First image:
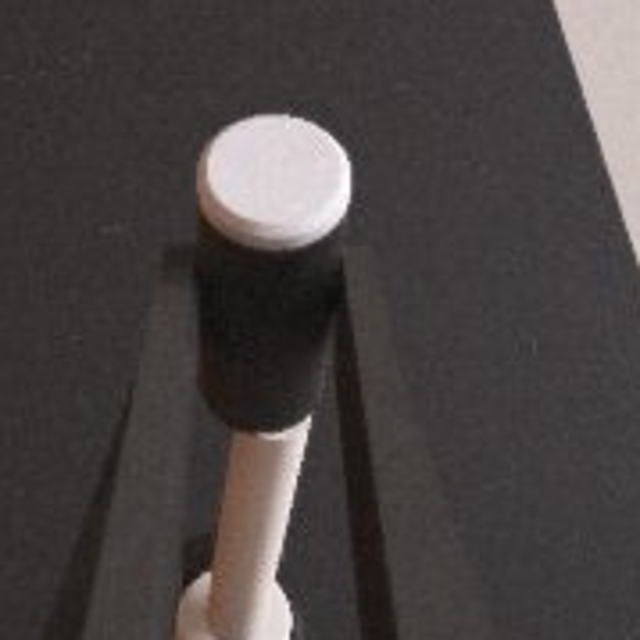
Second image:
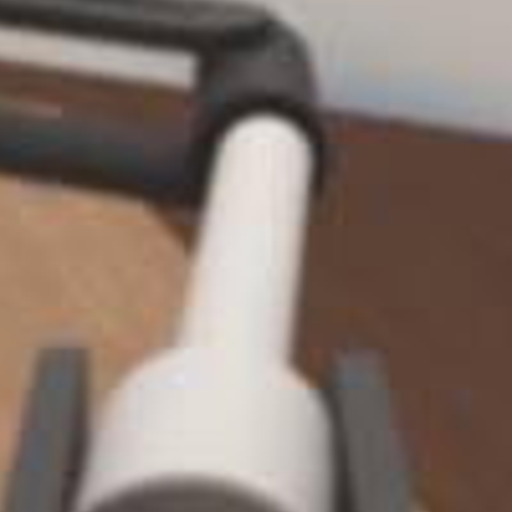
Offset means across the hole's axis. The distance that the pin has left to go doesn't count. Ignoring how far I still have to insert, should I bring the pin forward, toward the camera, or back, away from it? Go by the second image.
I should bring it back.

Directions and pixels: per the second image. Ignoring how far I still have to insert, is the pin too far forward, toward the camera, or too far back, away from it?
It's too far forward.

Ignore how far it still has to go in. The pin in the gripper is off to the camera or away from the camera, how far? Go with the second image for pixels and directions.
To the camera, 1.9 mm.

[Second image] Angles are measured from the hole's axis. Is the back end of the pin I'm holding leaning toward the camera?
No.

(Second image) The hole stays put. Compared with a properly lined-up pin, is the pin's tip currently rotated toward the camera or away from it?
The tip is rotated 3° toward the camera.

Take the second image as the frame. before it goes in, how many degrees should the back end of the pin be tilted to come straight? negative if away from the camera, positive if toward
+3°

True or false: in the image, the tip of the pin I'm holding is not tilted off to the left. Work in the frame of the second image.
True
